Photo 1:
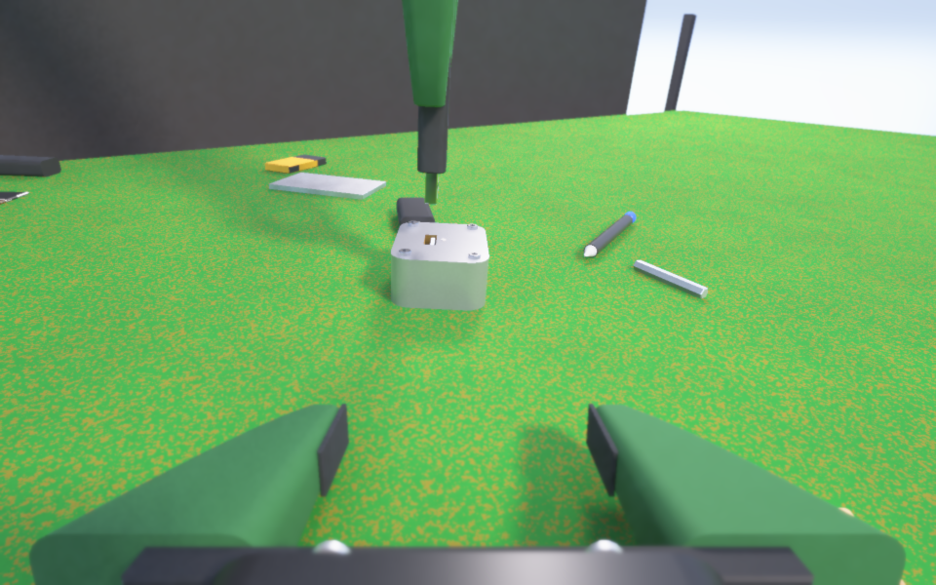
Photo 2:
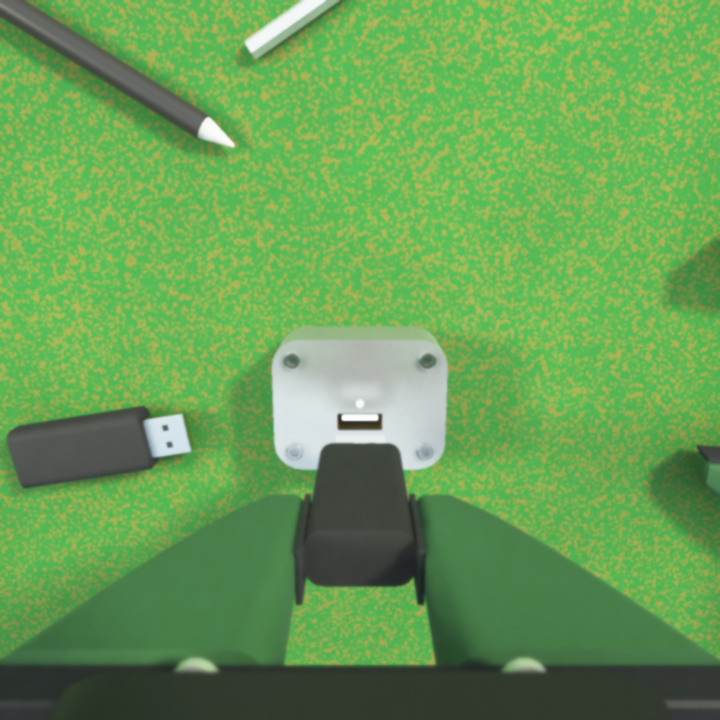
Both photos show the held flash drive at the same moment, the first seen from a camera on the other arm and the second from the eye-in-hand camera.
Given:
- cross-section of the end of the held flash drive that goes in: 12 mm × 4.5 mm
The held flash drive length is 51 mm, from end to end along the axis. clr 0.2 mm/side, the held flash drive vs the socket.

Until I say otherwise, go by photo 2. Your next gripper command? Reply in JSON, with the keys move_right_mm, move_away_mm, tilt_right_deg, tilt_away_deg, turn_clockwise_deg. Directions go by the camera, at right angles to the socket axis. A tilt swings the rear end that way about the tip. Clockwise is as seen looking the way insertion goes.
{"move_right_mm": -0.1, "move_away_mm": -0.1, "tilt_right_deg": 0, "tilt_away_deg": 0, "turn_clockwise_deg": 0}
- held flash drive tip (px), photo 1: (431, 200)
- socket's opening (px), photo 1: (430, 239)
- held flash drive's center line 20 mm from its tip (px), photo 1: (432, 147)
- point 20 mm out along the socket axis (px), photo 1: (431, 190)
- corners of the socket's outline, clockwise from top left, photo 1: (425, 234), (437, 235), (435, 245), (423, 244)
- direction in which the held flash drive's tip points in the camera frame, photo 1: [-0.06, 0.91, 0.41]
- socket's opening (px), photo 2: (359, 421)
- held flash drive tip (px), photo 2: (360, 443)
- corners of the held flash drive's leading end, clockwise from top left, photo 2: (335, 435), (384, 435), (384, 452), (336, 452)
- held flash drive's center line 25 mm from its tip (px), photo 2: (360, 488)
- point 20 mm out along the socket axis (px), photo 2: (359, 449)
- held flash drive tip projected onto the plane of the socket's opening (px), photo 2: (360, 422)
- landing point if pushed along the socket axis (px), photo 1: (430, 239)
